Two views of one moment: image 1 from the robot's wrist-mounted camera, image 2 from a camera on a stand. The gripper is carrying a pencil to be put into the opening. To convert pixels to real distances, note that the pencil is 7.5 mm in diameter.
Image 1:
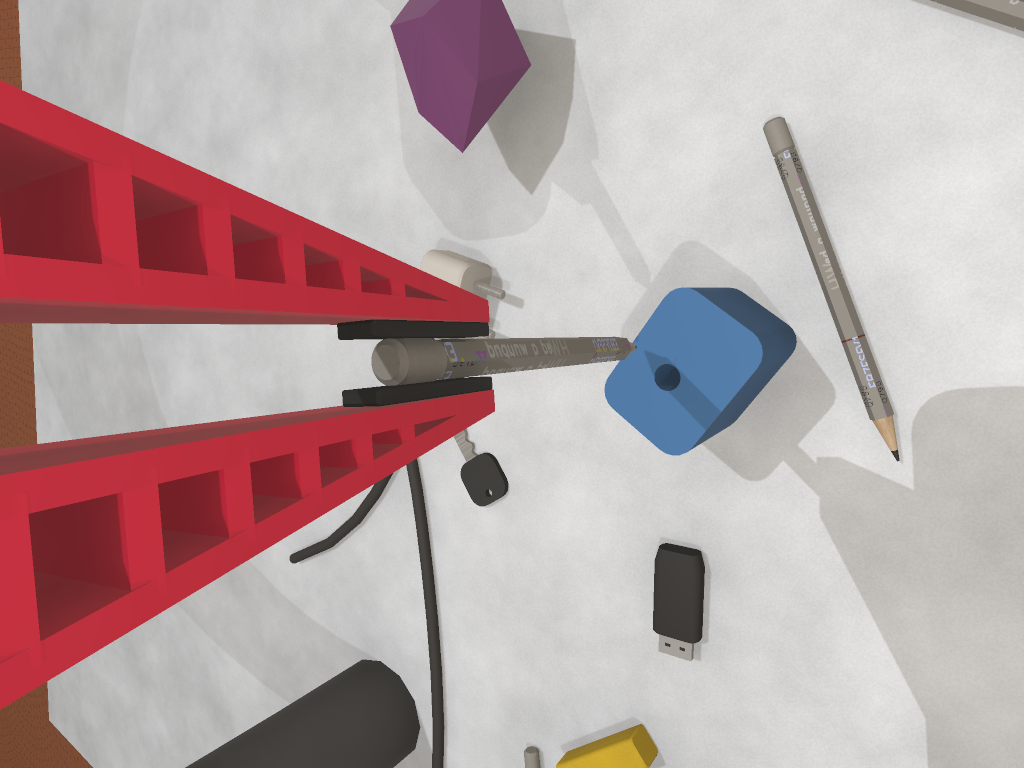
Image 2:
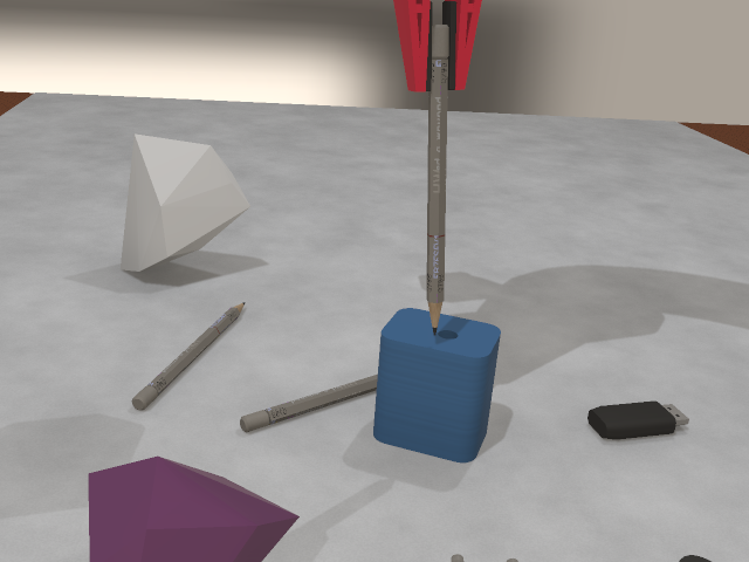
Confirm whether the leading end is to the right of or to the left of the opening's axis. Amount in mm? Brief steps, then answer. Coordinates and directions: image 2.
Leading end at [434, 335], opening at [447, 334]
Gap along the axis ≈ 4.8 mm
Pushed straight in, it lands at [433, 345]
Its miss has a component of 13.0 px to the left
Scale that way ≈ 2.35 px/mm
Offset = 13.0 / 2.35 = 5.5 mm
=> 5.5 mm left
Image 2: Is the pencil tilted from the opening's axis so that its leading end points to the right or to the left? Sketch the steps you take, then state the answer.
Leading end at [434, 335]
50 mm back along its center line: [436, 219]
If it were straight, that would be at [446, 221]
The difference has a component of 10.8 px to the left
At about 2.52 px/mm, that's 10.8 / 2.52 = 4.3 mm
Its tail end leans asin(4.3 / 50) = 5° that way, so its leading end points to the right
=> right
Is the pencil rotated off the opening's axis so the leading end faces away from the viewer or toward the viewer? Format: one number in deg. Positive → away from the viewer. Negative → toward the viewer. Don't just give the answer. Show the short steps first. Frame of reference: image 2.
Leading end at [434, 335]
50 mm back along its center line: [436, 219]
If it were straight, that would be at [446, 221]
The difference has a component of 2.2 px away from the viewer
At about 0.77 px/mm, that's 2.2 / 0.77 = 2.9 mm
Its tail end leans asin(2.9 / 50) = 3° that way, so its leading end points toward the viewer
=> -3
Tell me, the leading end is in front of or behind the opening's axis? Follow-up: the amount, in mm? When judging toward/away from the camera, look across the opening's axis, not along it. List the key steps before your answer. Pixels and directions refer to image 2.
Image 2: leading end at [434, 335], opening at [447, 334]
Image 1: leading end at [636, 347], opening at [667, 377]
Let g be the gap along the axis, d the offset away from image 2's camera, and s the offset to the right in image 2
s ≈ -5.6 mm
In image 2 it looks -0.8 mm out along the axis: 0.9 g + 0.43 d = -0.8
In image 1 it looks 6.4 mm out along the axis: 0.37 g - 0.68 d + 0.64 s = 6.4
Solving: g = 4.9 mm, d = -12.0 mm
=> 12.0 mm in front
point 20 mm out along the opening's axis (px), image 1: [643, 384]
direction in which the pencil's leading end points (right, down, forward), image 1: [0.48, -0.07, 0.87]
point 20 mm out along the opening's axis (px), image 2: [452, 292]
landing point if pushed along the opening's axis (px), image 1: [641, 346]
